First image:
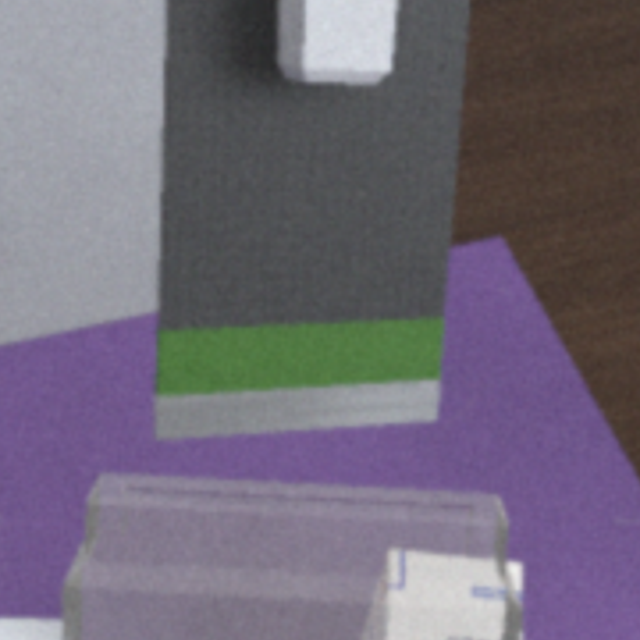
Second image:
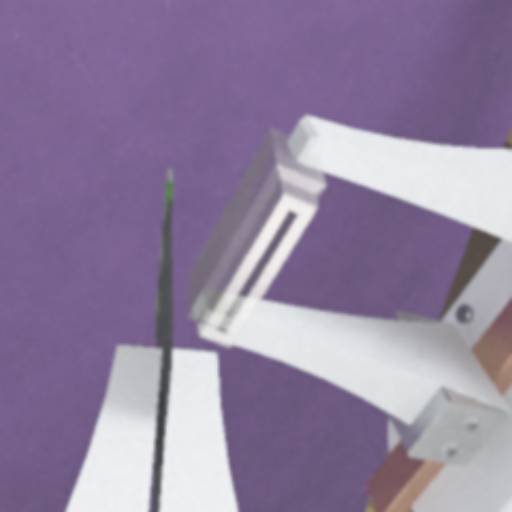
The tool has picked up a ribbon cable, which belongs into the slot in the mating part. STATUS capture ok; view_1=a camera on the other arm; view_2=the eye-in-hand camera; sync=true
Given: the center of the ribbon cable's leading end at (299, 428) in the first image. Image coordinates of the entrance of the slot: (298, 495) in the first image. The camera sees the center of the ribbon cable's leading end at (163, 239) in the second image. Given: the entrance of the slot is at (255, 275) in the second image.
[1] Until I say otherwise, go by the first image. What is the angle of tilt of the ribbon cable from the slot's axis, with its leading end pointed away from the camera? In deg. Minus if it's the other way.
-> 3

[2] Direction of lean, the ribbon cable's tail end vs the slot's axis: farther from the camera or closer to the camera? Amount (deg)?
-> 3° closer
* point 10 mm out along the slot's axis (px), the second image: (258, 309)
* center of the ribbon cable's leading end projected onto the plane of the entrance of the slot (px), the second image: (164, 238)
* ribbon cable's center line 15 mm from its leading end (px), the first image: (308, 269)
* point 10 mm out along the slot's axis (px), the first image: (304, 375)
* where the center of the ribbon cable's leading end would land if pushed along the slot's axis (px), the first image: (299, 432)

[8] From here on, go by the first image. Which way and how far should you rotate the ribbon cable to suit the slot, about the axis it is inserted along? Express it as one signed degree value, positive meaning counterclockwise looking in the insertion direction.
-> -21°

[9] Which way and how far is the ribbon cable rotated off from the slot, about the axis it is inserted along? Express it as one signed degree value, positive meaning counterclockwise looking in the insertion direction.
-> +21°

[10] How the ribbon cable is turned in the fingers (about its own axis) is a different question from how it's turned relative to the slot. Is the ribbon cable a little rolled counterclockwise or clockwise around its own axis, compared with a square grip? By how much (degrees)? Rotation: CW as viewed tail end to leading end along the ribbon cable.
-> 0°
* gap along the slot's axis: 0 mm
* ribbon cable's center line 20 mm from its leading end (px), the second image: (163, 311)

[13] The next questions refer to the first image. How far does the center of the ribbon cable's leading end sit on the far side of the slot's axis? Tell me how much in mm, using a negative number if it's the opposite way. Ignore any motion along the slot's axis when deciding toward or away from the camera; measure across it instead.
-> 17

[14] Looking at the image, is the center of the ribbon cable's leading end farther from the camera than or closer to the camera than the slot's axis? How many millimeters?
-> 17 mm farther
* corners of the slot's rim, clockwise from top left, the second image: (289, 211), (297, 214), (223, 334), (216, 331)
